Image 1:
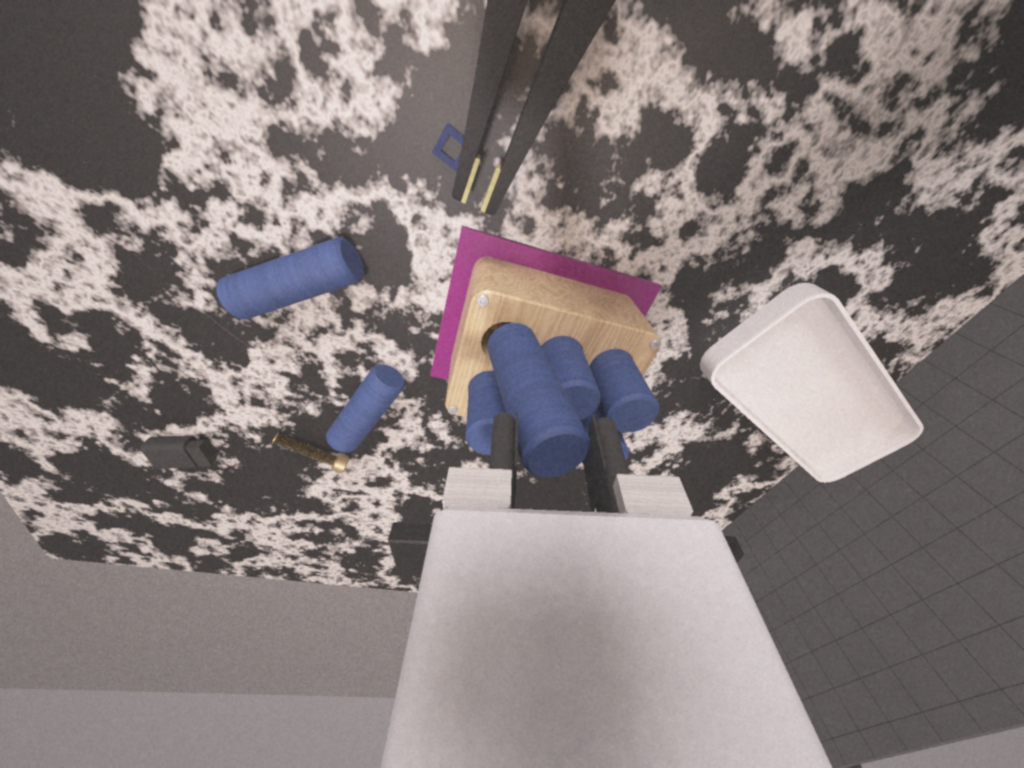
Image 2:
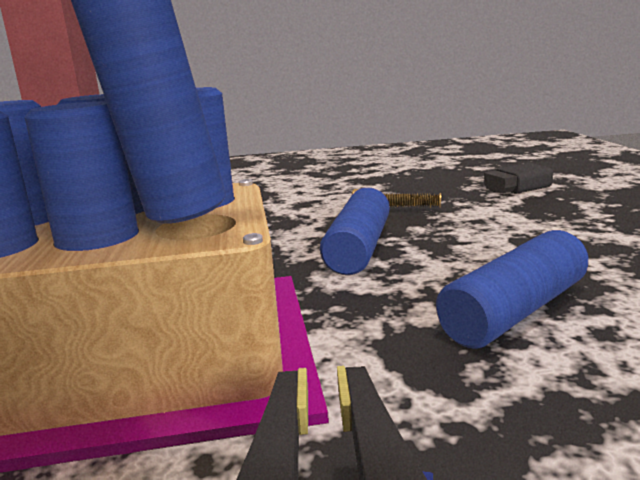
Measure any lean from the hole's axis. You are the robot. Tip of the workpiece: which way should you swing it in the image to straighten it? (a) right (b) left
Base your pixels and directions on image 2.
b

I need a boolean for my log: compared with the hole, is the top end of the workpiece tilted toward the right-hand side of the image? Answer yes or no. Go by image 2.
no

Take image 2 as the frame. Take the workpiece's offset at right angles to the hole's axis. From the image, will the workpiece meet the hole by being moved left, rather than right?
No

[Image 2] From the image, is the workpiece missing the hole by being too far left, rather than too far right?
Yes

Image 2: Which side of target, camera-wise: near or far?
Near.

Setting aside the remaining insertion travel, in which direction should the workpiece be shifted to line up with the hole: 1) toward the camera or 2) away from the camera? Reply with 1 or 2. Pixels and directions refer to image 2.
2

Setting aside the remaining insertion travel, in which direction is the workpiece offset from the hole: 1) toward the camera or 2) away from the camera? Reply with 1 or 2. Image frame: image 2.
1
